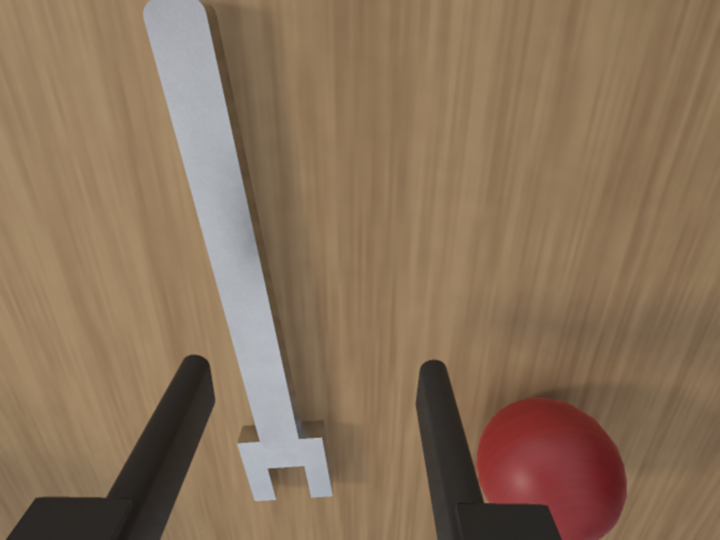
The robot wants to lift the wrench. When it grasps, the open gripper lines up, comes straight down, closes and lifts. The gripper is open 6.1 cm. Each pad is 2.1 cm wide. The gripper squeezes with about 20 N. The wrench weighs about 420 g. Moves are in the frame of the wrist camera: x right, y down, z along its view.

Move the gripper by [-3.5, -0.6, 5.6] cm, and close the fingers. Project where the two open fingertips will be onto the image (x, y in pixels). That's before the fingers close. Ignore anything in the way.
[176, 331] and [318, 334]

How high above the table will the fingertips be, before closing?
0.6 cm

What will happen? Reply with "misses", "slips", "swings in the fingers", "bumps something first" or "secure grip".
secure grip

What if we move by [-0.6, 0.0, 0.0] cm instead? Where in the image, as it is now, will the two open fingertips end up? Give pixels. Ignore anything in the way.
[196, 378] and [397, 382]

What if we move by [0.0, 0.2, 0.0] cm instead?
[214, 384] and [416, 388]

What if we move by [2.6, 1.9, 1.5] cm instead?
[308, 424] and [489, 427]

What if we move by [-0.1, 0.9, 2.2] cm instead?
[231, 388] and [405, 391]

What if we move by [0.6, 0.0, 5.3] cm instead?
[270, 347] and [413, 350]
